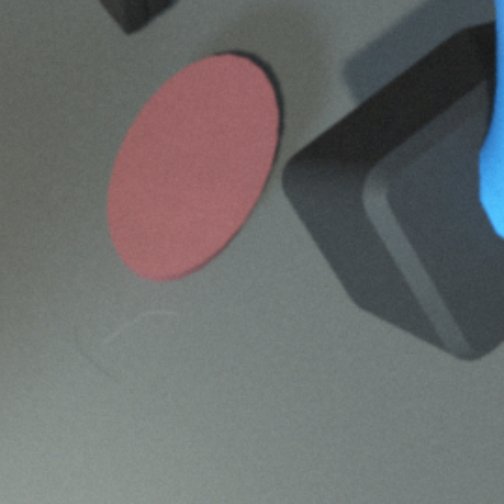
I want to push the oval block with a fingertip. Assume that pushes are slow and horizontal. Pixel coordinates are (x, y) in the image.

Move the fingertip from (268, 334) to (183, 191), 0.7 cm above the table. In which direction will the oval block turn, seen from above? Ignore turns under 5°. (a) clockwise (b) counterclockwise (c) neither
a
